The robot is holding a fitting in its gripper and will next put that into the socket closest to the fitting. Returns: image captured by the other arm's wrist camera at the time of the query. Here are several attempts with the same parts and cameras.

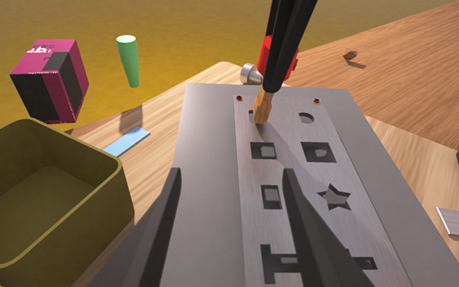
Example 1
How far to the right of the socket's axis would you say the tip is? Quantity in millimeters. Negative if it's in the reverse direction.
1
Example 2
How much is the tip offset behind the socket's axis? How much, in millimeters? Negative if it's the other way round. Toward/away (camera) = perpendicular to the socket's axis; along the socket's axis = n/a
-6
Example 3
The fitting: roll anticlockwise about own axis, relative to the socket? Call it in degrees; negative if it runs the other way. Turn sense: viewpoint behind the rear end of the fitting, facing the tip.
-0.3
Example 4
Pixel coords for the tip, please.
[258, 119]
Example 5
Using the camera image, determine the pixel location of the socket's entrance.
[257, 116]
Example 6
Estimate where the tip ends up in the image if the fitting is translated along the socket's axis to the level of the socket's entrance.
[258, 120]
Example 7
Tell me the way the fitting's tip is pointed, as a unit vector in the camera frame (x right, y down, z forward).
[-0.17, 0.71, 0.68]

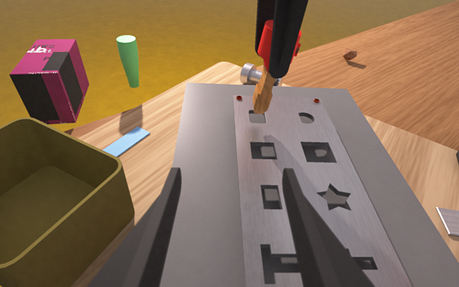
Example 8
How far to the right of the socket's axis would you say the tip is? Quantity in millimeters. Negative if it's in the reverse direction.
0
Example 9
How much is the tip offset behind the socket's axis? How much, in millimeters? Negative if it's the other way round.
-8
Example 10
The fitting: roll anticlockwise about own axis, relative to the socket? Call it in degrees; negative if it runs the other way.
-0.6
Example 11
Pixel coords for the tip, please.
[257, 110]
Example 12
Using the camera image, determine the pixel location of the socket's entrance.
[257, 116]
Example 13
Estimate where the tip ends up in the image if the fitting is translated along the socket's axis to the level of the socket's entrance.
[256, 121]
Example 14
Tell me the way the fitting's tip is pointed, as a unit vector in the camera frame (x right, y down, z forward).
[-0.19, 0.75, 0.63]

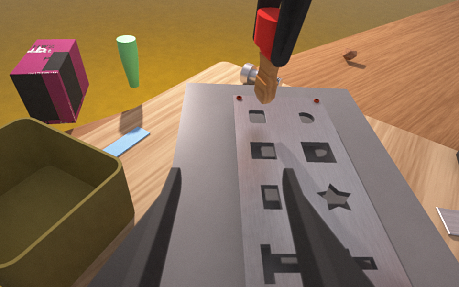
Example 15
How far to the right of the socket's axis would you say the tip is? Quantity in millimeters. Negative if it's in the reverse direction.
3
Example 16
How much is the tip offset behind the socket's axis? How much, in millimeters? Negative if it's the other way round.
-2
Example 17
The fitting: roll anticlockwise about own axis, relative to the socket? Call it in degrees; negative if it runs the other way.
20.8
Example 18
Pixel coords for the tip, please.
[263, 100]
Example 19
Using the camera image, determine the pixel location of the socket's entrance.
[257, 116]
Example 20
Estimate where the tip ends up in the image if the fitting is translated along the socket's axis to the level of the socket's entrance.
[260, 118]
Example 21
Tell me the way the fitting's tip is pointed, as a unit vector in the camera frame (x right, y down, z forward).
[-0.06, 0.75, 0.66]

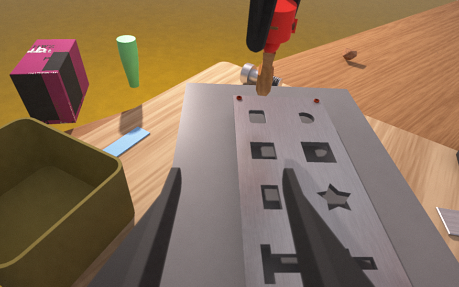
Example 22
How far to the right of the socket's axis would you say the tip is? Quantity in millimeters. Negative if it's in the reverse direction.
1
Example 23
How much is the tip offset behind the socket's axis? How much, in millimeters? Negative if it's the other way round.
-3
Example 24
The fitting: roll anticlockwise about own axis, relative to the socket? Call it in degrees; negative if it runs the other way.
-9.9
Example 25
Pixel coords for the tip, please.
[262, 92]
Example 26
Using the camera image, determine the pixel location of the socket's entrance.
[257, 116]
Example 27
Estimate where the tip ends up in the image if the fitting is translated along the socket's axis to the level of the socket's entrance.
[258, 118]
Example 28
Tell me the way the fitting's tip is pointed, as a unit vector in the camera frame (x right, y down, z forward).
[-0.06, 0.72, 0.70]

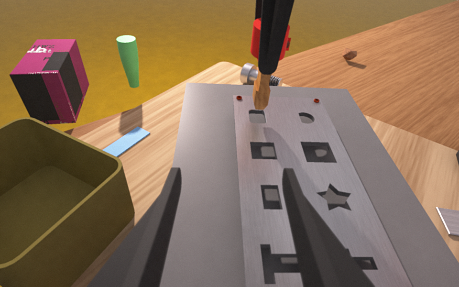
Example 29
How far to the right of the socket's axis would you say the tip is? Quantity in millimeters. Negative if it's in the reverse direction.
0
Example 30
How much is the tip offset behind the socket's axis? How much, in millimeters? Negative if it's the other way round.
0
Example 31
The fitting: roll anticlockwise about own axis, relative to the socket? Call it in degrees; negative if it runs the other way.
0.0
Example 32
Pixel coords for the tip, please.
[259, 106]
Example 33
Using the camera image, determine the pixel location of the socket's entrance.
[257, 116]
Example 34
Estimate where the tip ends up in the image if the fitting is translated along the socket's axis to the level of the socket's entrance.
[257, 116]
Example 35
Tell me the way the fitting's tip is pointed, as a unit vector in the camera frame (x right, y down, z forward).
[-0.06, 0.75, 0.66]

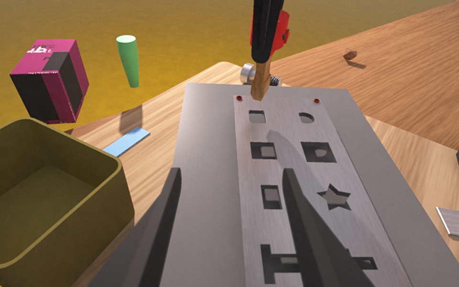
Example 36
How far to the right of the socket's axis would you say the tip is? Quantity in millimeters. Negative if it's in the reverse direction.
-1
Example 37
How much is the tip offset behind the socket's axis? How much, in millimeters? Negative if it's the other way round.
6
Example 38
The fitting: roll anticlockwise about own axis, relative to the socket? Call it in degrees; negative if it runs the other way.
-24.6
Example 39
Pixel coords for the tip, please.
[258, 97]
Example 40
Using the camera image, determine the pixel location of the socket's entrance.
[257, 116]
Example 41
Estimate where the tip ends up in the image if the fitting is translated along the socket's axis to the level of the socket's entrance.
[256, 112]
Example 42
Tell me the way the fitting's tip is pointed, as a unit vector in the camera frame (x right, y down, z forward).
[-0.06, 0.75, 0.66]
